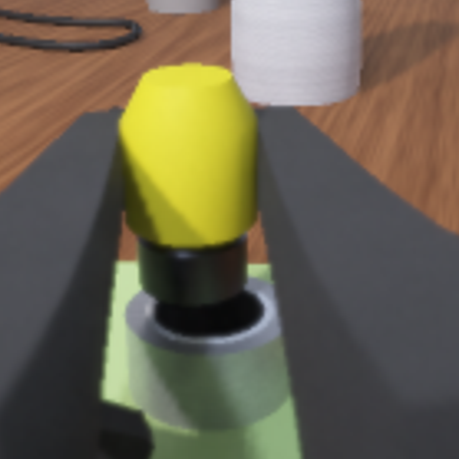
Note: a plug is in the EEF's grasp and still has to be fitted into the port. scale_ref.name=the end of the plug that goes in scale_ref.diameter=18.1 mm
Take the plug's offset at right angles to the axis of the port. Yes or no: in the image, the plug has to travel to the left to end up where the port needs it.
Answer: No
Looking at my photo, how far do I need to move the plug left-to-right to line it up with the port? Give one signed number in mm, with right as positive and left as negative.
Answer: +2.5 mm
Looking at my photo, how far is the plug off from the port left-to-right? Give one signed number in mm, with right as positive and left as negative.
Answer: -2.5 mm
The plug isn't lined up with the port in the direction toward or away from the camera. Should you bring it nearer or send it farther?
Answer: Nearer
